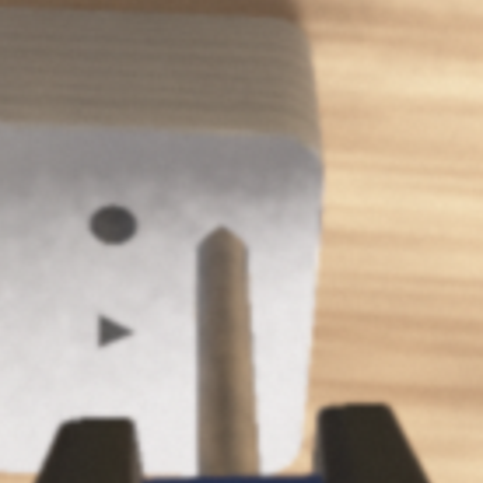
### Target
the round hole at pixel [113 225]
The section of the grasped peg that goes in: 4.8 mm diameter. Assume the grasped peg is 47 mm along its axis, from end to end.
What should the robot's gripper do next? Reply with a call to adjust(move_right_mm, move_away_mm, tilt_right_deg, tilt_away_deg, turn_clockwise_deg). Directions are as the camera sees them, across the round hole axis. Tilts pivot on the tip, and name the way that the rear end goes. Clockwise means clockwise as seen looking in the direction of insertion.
adjust(-10.4, 10.0, -2, -2, 0)
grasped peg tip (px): [220, 232]
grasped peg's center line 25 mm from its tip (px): [227, 457]
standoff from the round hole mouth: 13.0 mm
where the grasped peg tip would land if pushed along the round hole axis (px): [221, 149]
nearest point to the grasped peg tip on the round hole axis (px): [101, 313]
